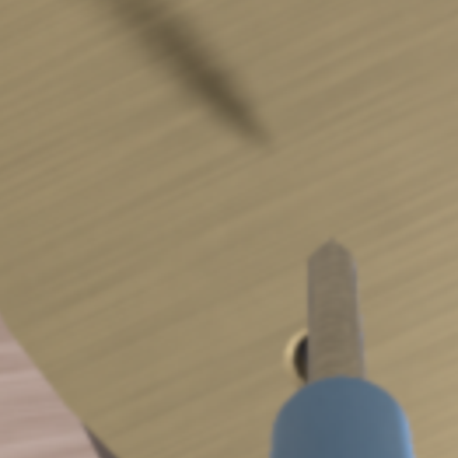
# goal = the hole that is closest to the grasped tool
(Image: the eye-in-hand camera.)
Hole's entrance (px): (320, 361)
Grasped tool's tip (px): (330, 240)
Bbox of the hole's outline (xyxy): [291, 332, 349, 389]
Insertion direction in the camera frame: [0.04, -0.05, 1.00]
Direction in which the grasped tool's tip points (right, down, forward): [-0.05, -0.21, 0.98]
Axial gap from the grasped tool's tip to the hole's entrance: 8.3 mm
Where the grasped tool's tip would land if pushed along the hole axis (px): (336, 224)
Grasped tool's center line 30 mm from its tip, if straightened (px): (299, 322)
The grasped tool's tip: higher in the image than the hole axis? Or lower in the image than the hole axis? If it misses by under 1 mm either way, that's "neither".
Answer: Higher
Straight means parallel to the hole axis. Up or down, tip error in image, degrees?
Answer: Up 10°
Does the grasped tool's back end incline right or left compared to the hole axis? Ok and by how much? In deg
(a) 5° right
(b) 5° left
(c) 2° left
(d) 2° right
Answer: a
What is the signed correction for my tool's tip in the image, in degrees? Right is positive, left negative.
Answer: 5°
